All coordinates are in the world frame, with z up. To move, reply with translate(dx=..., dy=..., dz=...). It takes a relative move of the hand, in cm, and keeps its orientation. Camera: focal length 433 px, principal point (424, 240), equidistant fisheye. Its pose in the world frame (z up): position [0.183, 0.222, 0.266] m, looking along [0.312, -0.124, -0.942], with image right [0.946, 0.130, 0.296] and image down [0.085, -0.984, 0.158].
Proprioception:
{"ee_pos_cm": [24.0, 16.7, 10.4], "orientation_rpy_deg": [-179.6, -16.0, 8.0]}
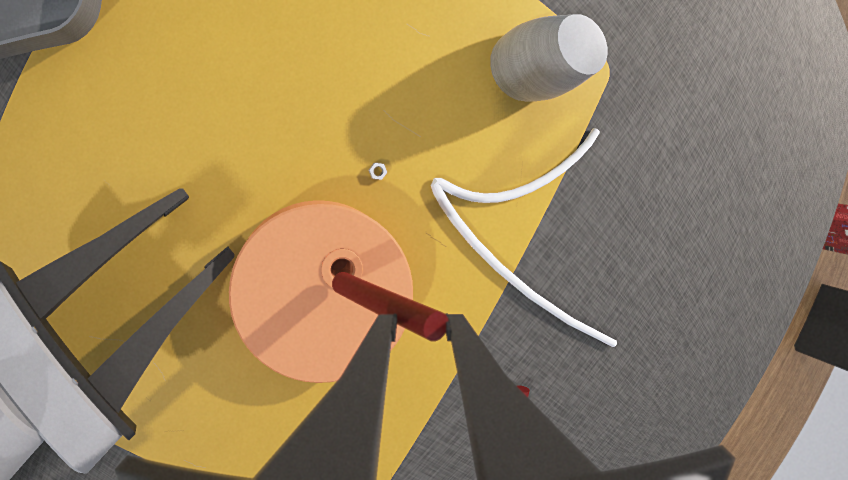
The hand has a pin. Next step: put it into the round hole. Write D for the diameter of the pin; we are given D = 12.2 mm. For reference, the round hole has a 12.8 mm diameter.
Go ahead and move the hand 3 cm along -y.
translate(dx=0.0, dy=-3.0, dz=0.0)

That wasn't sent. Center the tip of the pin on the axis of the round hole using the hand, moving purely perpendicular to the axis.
translate(dx=0.1, dy=0.5, dz=0.0)
